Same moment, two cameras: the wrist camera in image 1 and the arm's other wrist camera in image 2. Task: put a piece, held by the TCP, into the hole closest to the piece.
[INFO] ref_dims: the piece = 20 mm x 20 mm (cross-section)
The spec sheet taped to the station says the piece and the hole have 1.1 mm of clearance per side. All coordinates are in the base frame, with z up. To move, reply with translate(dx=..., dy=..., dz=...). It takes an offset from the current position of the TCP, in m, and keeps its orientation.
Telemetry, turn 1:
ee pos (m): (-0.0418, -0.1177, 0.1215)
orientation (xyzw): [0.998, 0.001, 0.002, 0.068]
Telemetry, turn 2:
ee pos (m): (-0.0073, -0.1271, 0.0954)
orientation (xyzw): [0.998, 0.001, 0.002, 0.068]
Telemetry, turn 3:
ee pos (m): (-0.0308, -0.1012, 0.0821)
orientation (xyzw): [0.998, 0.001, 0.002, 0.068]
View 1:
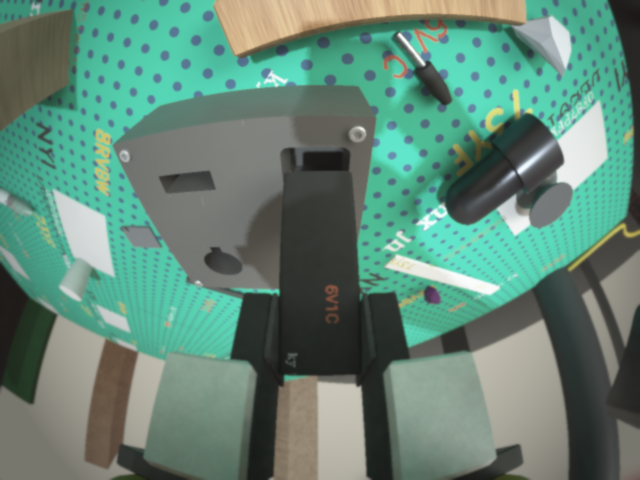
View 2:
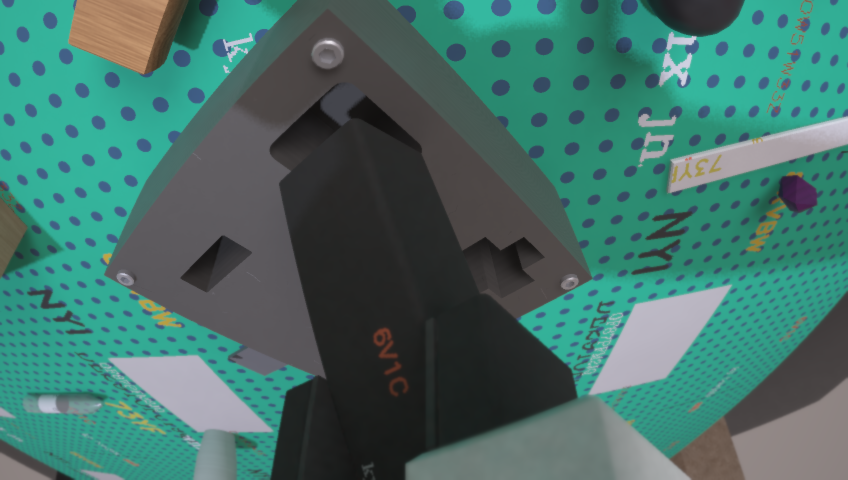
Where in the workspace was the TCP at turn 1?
(-0.0418, -0.1177, 0.1215)
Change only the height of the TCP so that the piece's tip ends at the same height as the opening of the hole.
translate(dx=0.0000, dy=0.0000, dz=-0.0051)
